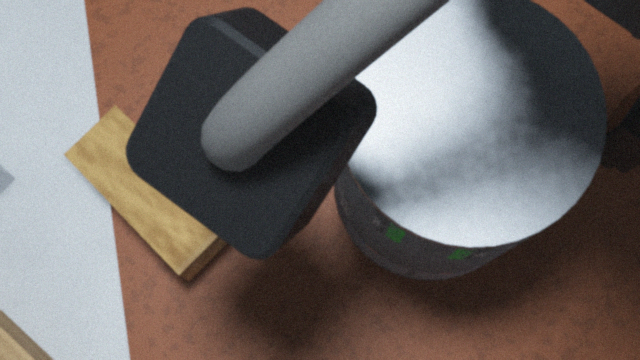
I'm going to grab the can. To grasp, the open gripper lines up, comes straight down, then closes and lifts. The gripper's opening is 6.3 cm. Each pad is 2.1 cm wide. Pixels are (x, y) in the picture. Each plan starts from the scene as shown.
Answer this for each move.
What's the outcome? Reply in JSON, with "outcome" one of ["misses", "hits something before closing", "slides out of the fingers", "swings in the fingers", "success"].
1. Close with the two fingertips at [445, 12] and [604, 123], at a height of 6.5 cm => {"outcome": "slides out of the fingers"}
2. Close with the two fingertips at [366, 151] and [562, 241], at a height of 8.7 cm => {"outcome": "hits something before closing"}
